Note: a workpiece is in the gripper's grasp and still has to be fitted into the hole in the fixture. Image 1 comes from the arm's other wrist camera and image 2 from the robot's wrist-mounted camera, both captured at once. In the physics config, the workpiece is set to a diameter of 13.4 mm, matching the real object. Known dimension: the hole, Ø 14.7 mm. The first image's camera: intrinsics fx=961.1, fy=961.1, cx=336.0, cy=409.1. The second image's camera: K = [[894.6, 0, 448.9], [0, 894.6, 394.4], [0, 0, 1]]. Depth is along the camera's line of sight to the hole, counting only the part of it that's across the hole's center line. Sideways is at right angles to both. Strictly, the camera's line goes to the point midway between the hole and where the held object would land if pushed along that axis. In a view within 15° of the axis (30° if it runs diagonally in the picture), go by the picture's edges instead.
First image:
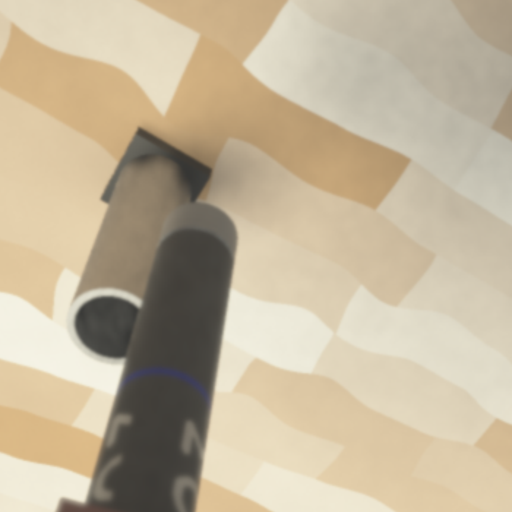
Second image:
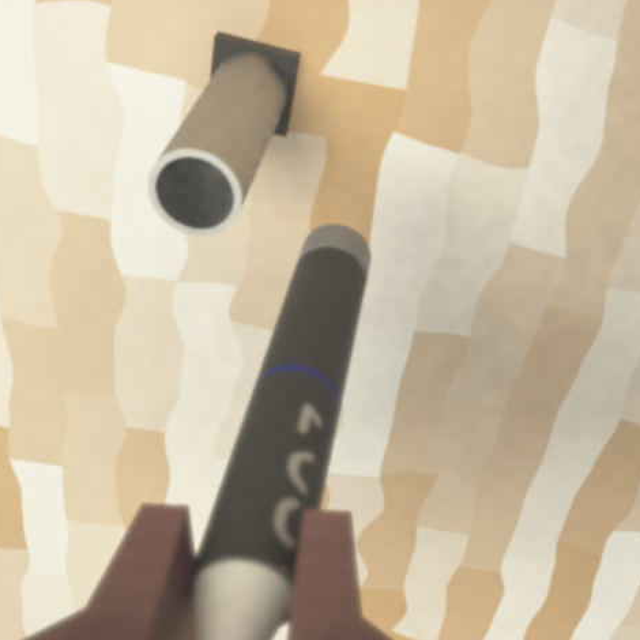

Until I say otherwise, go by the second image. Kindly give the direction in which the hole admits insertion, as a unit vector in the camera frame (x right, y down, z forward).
[-0.01, -0.60, 0.80]
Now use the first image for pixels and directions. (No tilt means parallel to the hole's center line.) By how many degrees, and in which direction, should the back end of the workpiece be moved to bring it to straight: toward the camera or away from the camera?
1.8°, toward the camera
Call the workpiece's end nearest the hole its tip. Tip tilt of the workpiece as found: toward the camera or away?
As found, the tip is tilted 1.8° toward the camera.
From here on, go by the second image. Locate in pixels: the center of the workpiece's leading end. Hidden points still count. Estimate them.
(337, 253)
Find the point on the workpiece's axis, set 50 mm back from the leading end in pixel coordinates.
(295, 407)
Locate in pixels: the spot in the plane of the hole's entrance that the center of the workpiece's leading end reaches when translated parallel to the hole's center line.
(338, 247)
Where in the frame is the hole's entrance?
(194, 193)
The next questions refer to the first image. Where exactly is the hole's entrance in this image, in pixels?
(112, 327)
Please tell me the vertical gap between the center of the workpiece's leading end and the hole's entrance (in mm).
2.2 mm
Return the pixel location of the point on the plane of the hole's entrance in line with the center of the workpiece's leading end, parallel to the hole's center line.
(202, 227)
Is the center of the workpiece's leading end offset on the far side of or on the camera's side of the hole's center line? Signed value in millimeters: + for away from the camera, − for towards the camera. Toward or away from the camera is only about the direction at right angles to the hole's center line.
-26.3
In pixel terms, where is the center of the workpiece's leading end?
(200, 233)
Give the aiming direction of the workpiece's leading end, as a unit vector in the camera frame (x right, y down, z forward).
[0.00, -0.64, 0.77]
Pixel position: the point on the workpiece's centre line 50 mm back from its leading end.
(161, 412)
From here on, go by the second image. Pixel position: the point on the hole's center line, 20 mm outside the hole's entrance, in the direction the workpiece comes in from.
(168, 242)
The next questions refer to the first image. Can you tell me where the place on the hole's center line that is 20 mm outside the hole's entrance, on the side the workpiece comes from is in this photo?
(93, 389)
